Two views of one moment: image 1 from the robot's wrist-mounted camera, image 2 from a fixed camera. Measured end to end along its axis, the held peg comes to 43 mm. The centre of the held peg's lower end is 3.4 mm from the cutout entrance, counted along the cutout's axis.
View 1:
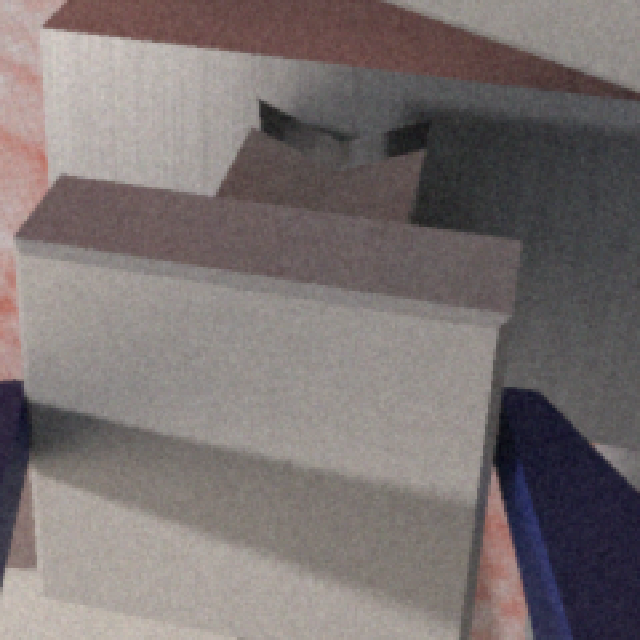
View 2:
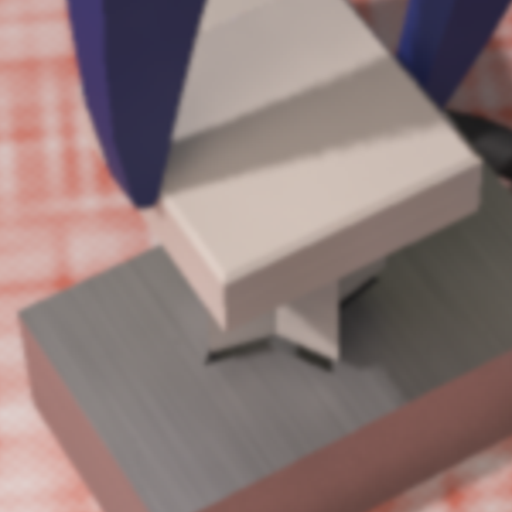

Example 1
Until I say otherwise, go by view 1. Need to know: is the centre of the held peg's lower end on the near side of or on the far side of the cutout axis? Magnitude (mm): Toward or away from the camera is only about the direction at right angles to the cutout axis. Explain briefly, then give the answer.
View 1: leading end at (334, 235), cutout at (337, 212)
View 2: leading end at (282, 290), cutout at (277, 298)
Let g be the gap along the axis, d the offset away from view 1's camera, and s the offset to the right in view 1
s ≈ 0.5 mm
In view 1 it looks 2.7 mm out along the axis: 0.54 g + 0.84 d = 2.7
In view 2 it looks 1.3 mm out along the axis: 0.59 g - 0.78 d + 0.21 s = 1.3
Solving: g = 3.4 mm, d = 1.0 mm
So: 1.0 mm to the far side
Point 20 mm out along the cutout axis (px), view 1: (303, 305)
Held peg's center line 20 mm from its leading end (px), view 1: (298, 333)
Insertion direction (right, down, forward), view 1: [0.23, -0.44, 0.87]
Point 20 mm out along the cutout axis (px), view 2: (275, 223)
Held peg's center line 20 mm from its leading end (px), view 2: (280, 213)
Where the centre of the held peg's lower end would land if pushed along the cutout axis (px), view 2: (282, 302)
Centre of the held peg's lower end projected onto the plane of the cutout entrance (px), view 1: (339, 220)
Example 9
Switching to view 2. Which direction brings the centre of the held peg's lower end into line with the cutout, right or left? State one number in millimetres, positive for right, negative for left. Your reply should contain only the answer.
-0.8
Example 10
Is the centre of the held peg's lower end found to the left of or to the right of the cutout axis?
Right
